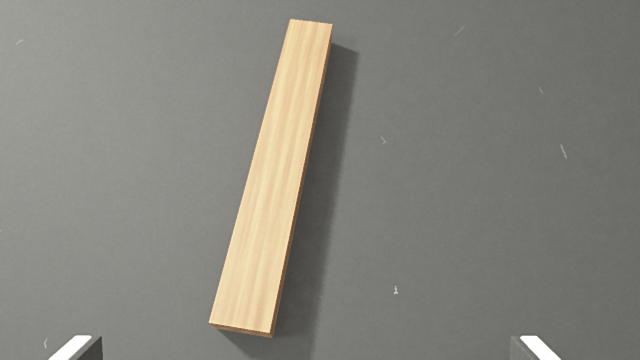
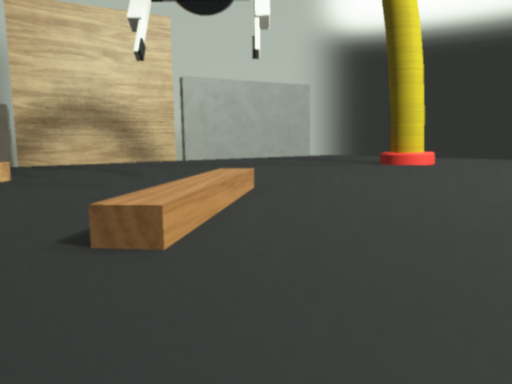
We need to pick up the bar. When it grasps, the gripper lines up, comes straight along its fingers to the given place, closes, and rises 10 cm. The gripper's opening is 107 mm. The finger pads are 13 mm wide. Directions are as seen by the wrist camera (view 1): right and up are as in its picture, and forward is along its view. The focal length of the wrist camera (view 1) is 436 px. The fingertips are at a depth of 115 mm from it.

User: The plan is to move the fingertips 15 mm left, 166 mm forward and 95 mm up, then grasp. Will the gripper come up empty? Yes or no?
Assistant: Yes

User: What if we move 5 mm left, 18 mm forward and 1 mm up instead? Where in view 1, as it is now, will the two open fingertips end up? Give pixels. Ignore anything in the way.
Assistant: (118, 330) and (467, 331)

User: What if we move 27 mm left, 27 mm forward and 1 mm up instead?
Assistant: (62, 321) and (390, 321)

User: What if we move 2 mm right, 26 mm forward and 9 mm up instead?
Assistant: (150, 297) and (480, 297)

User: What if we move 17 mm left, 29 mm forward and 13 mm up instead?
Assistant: (96, 283) and (420, 283)

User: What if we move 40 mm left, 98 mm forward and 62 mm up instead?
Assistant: (121, 148) and (340, 149)
